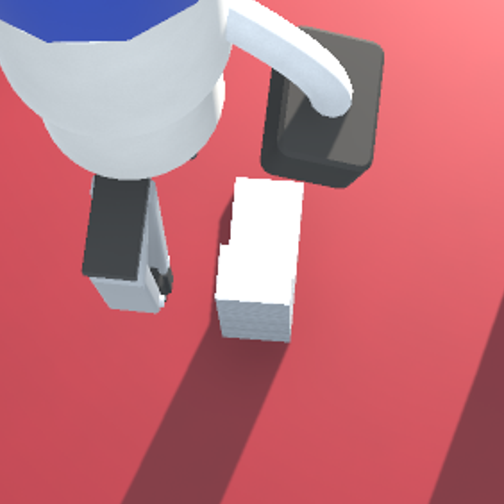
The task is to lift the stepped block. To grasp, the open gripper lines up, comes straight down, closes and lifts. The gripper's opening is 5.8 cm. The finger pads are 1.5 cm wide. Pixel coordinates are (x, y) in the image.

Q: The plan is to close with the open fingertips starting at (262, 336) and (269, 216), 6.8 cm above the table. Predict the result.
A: It's held firmly, and lifts cleanly.
